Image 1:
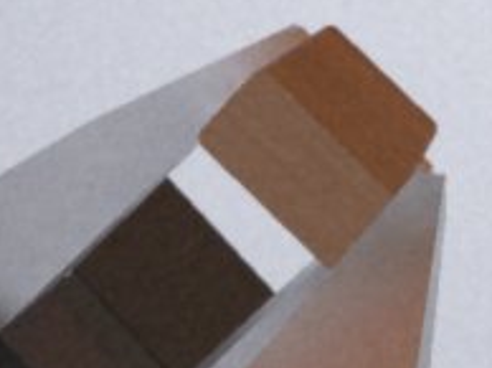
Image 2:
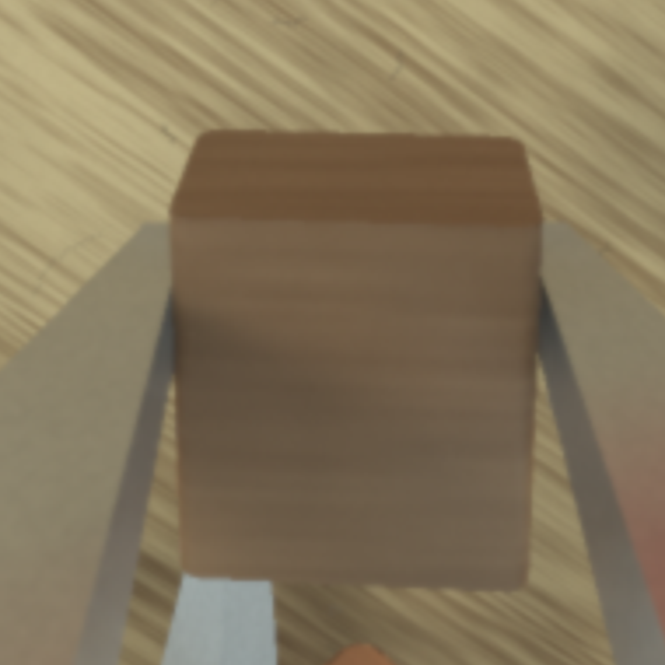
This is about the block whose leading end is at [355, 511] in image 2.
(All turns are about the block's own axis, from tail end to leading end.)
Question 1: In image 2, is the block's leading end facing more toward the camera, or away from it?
Away

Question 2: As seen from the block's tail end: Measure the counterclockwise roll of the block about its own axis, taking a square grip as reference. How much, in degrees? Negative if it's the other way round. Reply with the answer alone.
-3
